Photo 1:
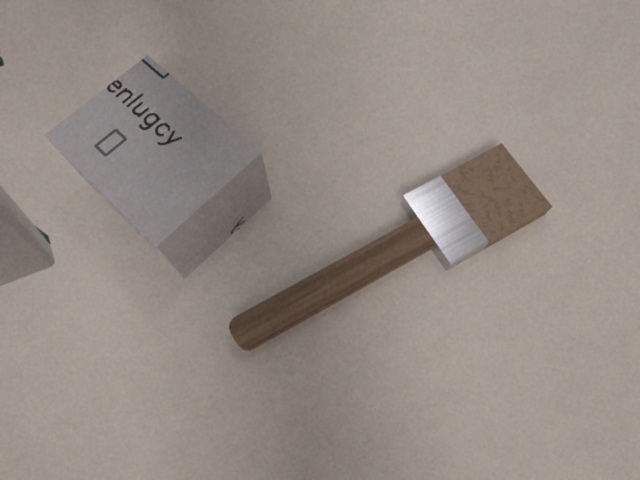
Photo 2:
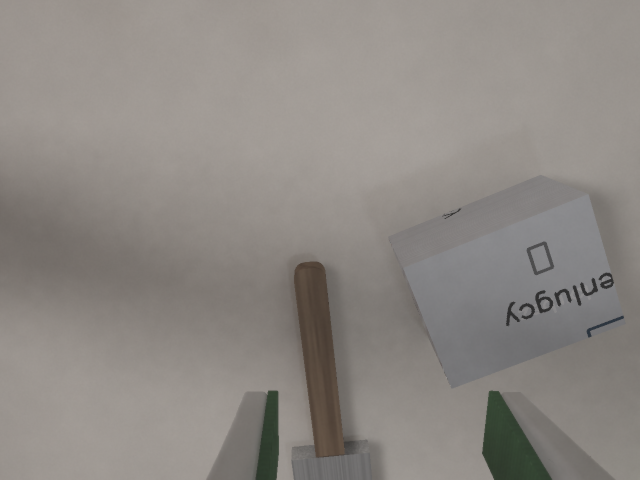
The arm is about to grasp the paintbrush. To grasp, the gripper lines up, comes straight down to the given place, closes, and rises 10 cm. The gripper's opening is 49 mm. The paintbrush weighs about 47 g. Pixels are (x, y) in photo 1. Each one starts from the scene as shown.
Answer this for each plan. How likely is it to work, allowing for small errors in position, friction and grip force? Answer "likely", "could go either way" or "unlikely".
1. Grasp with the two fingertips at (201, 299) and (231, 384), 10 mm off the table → unlikely
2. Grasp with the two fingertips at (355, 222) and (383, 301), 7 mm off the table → likely
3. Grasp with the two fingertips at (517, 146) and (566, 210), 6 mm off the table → unlikely
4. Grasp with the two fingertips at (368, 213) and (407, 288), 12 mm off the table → could go either way
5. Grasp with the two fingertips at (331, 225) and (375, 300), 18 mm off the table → unlikely
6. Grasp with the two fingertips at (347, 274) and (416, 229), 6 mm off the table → unlikely
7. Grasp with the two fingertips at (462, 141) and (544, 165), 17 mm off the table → unlikely
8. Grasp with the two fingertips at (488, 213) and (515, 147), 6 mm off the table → unlikely
